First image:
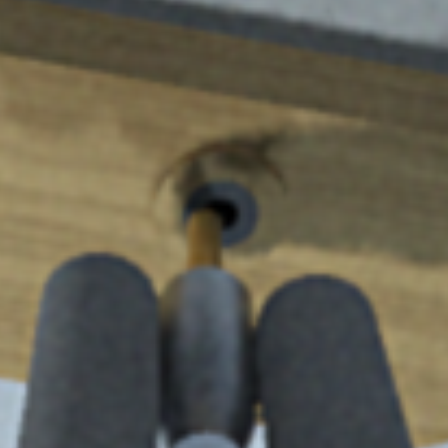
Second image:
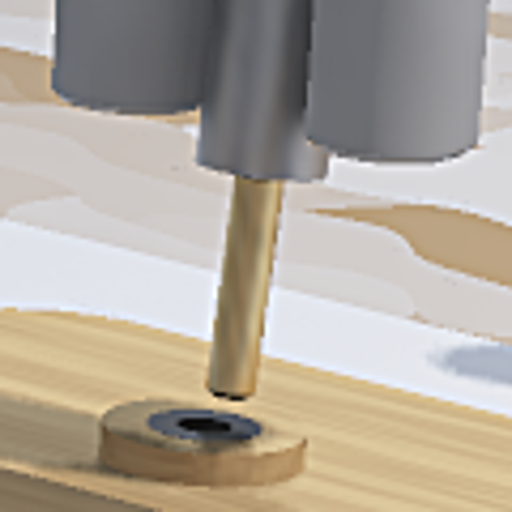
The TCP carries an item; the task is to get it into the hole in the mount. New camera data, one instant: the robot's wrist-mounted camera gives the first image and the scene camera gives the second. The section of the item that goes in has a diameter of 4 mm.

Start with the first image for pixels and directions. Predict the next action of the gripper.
Swing the item's back end 4.4 degrees closer to the camera, pivoting on its tip. Move the item 2.0 mm right. Then slide it straight in.
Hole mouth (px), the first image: (220, 214)
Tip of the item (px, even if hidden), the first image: (204, 222)
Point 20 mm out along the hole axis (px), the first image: (227, 295)
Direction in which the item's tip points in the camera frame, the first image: [0.09, -0.55, 0.83]
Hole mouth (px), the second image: (204, 425)
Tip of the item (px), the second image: (229, 396)
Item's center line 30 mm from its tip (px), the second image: (281, 17)
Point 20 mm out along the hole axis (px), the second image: (226, 176)
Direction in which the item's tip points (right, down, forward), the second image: [-0.14, 0.99, 0.07]
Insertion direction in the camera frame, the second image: [-0.10, 0.99, 0.13]
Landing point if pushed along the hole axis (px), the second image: (226, 430)
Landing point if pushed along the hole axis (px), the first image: (204, 212)
